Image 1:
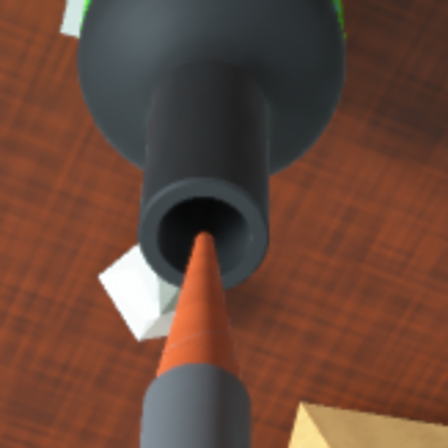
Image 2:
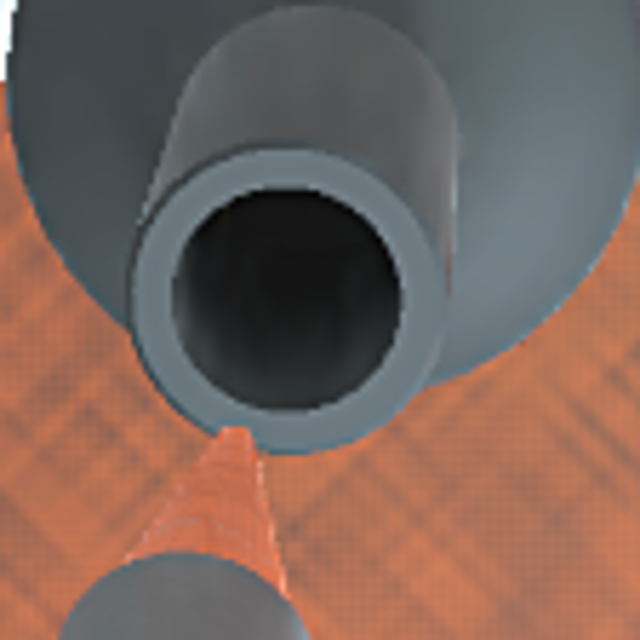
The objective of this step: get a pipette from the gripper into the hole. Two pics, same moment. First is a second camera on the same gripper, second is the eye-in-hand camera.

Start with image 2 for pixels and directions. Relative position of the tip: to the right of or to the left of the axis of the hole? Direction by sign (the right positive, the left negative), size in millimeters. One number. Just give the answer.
-0.9
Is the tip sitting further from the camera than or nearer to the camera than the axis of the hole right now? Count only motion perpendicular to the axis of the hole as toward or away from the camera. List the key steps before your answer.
Image 2: tip at [234, 444], hole at [286, 300]
Image 1: tip at [204, 240], hole at [203, 237]
Let g be the gap along the axis, d the offset away from image 2's camera, and s the offset to the right in image 2
s ≈ -0.9 mm
In image 2 it looks 6.3 mm out along the axis: 0.25 g + 0.97 d + 0.01 s = 6.3
In image 1 it looks 0.2 mm out along the axis: 0.49 g - 0.86 d + 0.16 s = 0.2
Solving: g = 8.3 mm, d = 4.4 mm
Answer: Further
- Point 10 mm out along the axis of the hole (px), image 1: [201, 285]
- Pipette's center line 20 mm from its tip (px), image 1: [200, 344]
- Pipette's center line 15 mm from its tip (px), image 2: [211, 550]
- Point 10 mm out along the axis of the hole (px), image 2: [274, 360]
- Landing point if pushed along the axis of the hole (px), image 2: [245, 391]
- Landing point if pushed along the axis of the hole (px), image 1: [206, 201]
